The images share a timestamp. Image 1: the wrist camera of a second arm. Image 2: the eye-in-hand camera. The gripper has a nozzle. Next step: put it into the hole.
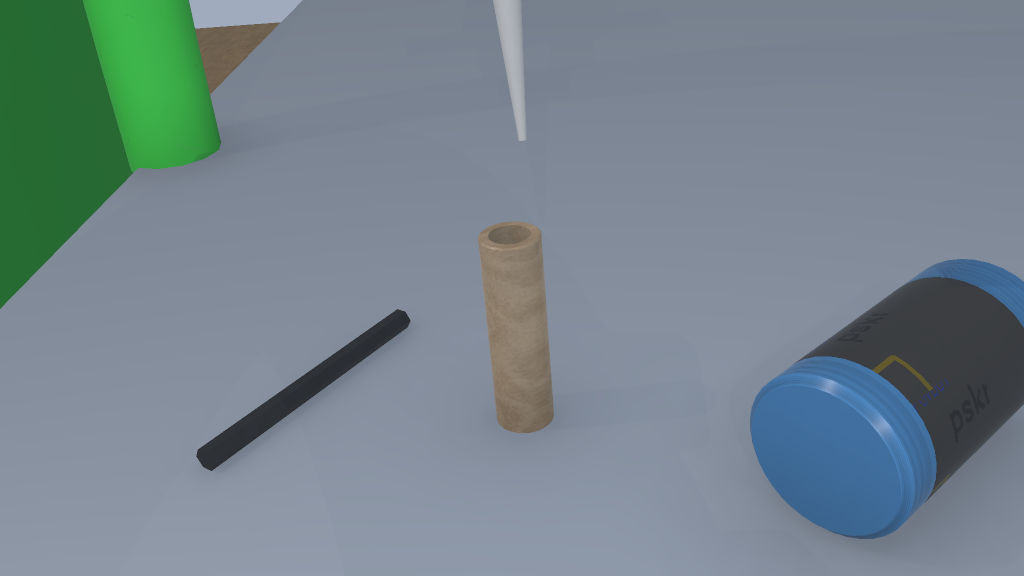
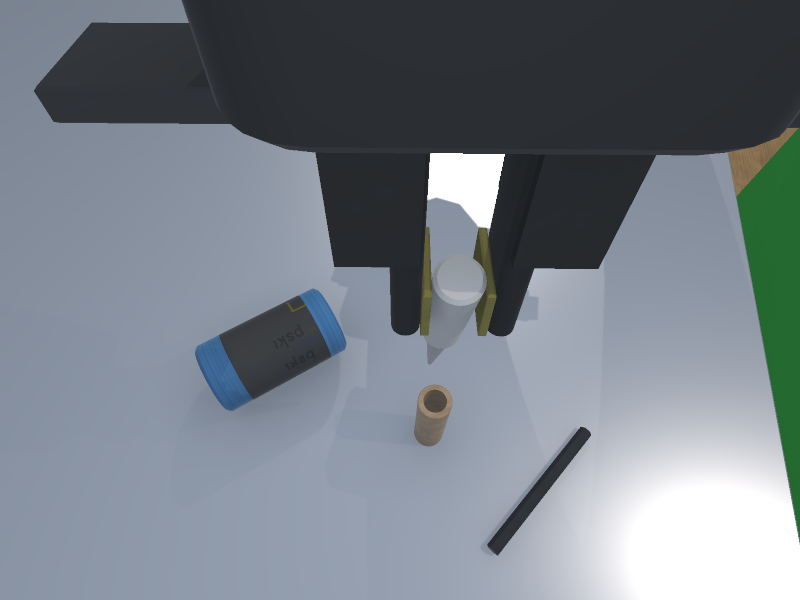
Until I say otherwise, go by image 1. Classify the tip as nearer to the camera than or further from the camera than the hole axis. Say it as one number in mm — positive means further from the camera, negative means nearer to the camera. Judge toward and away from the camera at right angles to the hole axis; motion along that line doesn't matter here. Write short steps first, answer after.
Image 1: tip at (522, 140), hole at (509, 234)
Image 2: tip at (429, 362), hole at (435, 401)
Let g be the gap along the axis, d the offset away from image 1's camera, and s the offset to the right in image 1
s ≈ 5.1 mm
In image 1 it looks 21.7 mm out along the axis: 0.9 g + 0.44 d - 0.01 s = 21.7
In image 2 it looks 15.1 mm out along the axis: 0.31 g - 0.95 d - 0.1 s = 15.1
Solving: g = 27.8 mm, d = -7.4 mm
Answer: -7.4

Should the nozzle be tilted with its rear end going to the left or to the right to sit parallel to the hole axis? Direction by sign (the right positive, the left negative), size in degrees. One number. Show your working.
Tip at (522, 140)
20 mm back along its center line: (513, 52)
If it were straight, that would be at (516, 55)
The difference has a component of 2.9 px to the left
At about 4.43 px/mm, that's 2.9 / 4.43 = 0.7 mm
Its rear end leans asin(0.7 / 20) = 2° that way, so its tip points to the right
Answer: +2

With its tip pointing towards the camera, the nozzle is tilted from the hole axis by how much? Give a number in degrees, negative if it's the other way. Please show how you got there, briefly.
If it were straight, the nozzle would be seen about 70° from end-on
It's seen about 81° from end-on
Its rear end leans 81 - 70 = 11° further from the camera, so its tip points nearer to the camera
Answer: +11

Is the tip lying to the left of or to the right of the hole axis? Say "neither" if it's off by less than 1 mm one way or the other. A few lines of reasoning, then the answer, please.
Tip at (522, 140), hole at (509, 234)
Gap along the axis ≈ 27.8 mm
Pushed straight in, it lands at (530, 245)
Its miss has a component of 20.3 px to the right
Scale that way ≈ 3.96 px/mm
Offset = 20.3 / 3.96 = 5.1 mm
Answer: right
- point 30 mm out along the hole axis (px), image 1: (499, 122)
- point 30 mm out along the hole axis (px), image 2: (440, 378)
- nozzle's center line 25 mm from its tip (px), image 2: (434, 350)
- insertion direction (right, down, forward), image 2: [0.00, 0.49, 0.87]
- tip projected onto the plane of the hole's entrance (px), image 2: (426, 384)

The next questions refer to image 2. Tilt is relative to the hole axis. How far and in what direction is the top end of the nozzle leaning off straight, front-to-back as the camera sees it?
11° toward the camera

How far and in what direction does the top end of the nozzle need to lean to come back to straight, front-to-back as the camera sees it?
11° away from the camera
